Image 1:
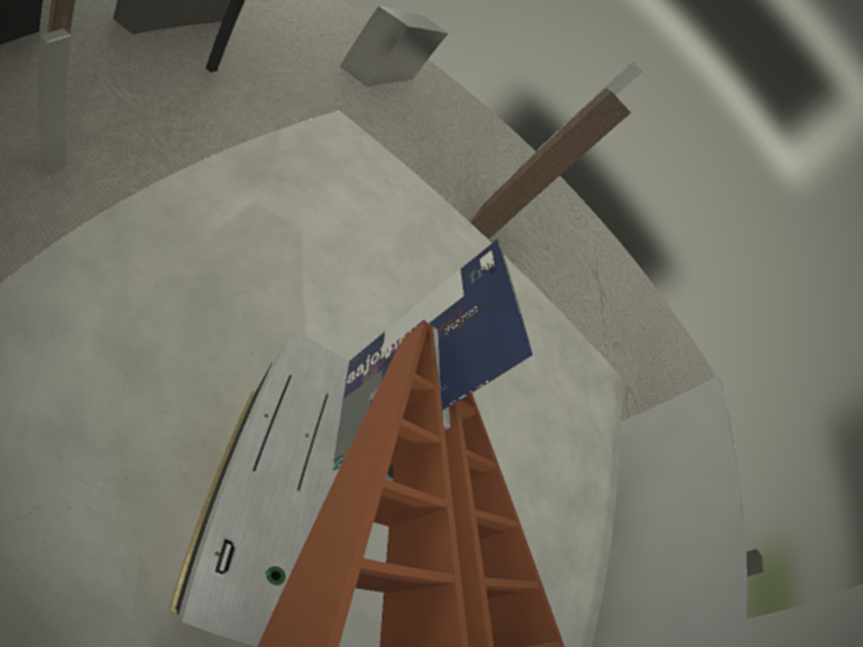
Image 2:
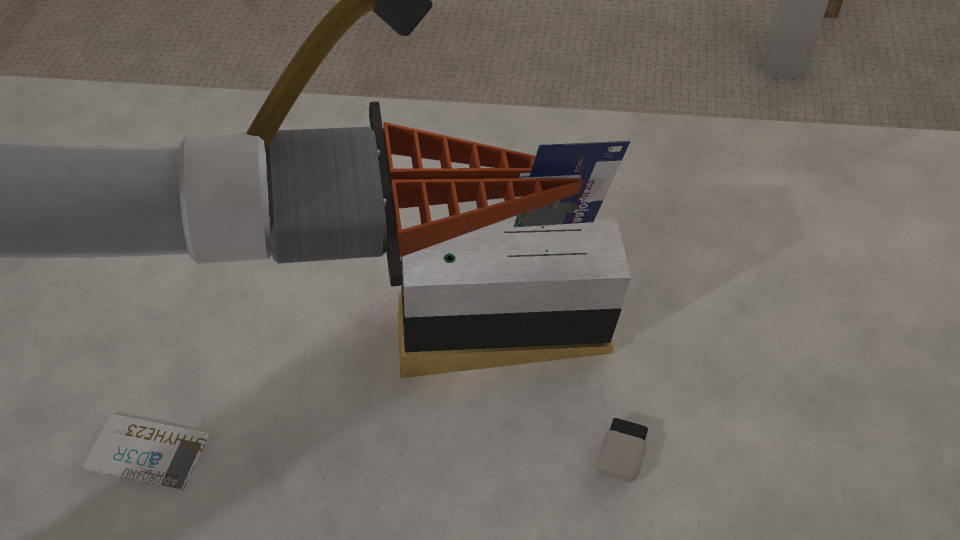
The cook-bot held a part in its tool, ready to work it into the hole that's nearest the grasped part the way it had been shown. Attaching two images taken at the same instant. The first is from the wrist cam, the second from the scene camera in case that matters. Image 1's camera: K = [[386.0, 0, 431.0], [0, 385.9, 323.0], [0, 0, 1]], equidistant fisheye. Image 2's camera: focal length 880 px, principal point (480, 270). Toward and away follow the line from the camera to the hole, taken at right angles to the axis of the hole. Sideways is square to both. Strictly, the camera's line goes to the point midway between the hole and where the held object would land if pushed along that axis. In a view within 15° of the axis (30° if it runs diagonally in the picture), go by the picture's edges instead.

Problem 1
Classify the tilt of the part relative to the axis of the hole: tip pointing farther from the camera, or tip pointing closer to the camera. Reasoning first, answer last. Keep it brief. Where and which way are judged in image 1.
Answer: If it were straight, the part would be seen about 36° from end-on
It's seen about 43° from end-on
Its tail end leans 43 - 36 = 7° farther from the camera, so its tip points closer to the camera
=> Closer
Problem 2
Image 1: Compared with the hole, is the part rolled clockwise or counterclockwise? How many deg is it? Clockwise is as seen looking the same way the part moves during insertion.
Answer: 5° counterclockwise
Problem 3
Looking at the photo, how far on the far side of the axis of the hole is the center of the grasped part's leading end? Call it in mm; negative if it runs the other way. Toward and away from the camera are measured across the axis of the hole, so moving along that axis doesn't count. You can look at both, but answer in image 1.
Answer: 0.2
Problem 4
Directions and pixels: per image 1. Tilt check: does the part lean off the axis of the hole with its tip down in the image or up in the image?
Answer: Up
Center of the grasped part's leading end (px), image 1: (341, 410)
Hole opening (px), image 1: (313, 438)
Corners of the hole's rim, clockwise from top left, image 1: (325, 394), (328, 395), (300, 489), (297, 488)
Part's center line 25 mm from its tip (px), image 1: (379, 383)
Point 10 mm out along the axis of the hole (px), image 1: (321, 431)
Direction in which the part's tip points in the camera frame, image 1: [-0.70, 0.54, 0.47]
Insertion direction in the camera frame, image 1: [-0.59, 0.57, 0.58]
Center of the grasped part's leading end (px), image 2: (553, 224)
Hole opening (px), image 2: (547, 254)
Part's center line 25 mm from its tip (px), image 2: (562, 203)
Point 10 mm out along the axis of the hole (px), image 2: (549, 245)
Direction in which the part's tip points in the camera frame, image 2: [-0.14, 0.49, 0.86]
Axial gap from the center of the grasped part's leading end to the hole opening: 32.0 mm
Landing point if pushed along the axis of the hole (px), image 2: (547, 254)
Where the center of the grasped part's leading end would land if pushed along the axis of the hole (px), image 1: (313, 438)
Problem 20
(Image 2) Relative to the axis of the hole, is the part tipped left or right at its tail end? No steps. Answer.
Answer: Right
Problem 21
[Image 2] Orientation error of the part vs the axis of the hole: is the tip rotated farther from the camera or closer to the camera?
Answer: Farther
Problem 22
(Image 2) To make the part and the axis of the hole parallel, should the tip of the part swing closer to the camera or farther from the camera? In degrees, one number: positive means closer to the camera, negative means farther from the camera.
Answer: 6
